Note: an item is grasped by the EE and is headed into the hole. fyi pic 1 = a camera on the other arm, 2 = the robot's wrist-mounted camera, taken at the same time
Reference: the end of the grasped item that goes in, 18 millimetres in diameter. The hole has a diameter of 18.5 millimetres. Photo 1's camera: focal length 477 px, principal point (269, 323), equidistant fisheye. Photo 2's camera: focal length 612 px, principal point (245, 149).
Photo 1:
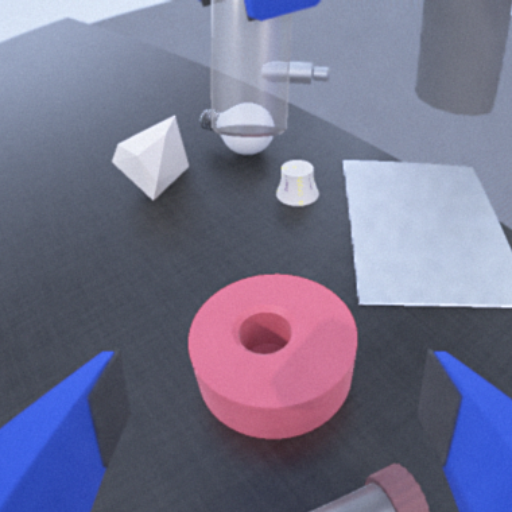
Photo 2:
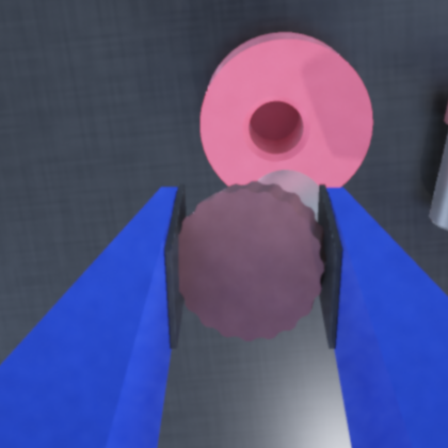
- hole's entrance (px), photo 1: (264, 328)
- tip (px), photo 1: (249, 130)
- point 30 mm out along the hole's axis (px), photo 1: (259, 263)
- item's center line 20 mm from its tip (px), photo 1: (250, 48)
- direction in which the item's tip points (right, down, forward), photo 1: [-0.03, 0.82, 0.57]
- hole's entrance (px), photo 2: (276, 129)
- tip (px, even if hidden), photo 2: (286, 210)
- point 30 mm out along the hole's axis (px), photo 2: (281, 155)
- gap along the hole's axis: 72.8 mm
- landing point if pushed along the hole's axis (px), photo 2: (272, 126)
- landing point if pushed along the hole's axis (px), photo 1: (265, 325)
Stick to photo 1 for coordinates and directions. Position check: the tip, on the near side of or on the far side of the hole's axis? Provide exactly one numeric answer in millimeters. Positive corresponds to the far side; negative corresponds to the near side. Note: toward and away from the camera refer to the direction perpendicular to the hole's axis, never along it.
1.4
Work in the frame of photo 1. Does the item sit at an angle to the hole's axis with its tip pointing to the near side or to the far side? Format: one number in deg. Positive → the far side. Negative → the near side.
-15
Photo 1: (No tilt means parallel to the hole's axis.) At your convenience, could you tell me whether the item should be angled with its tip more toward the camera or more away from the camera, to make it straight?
Away
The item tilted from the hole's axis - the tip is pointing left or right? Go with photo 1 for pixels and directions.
left
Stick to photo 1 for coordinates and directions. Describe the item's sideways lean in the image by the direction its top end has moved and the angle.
Right, 5°
